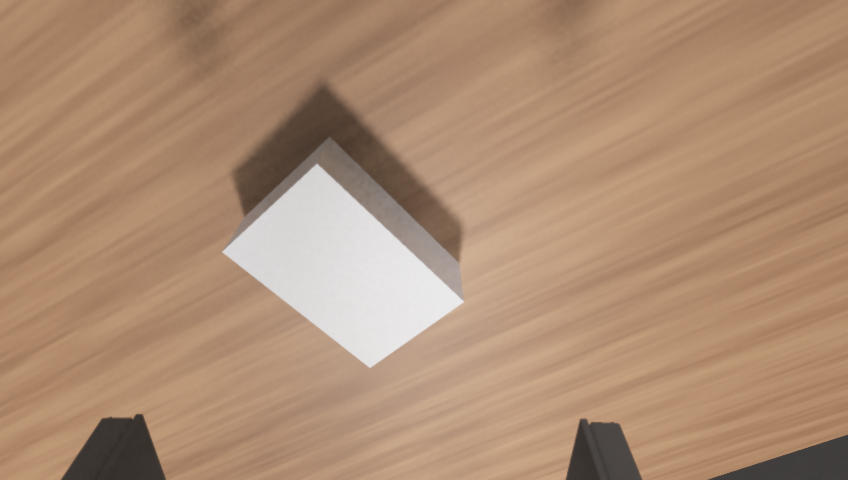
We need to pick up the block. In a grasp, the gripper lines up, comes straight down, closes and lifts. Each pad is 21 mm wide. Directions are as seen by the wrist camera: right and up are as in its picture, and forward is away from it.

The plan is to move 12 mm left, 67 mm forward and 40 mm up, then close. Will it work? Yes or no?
Yes

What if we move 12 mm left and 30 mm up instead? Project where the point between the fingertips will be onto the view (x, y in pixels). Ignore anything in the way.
[304, 301]

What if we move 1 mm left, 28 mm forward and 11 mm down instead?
[374, 452]

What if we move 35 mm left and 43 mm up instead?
[187, 235]

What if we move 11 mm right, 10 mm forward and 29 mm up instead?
[419, 299]

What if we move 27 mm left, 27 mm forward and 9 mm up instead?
[268, 371]

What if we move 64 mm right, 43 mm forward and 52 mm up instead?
[608, 206]

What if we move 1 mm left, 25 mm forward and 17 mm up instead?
[371, 344]
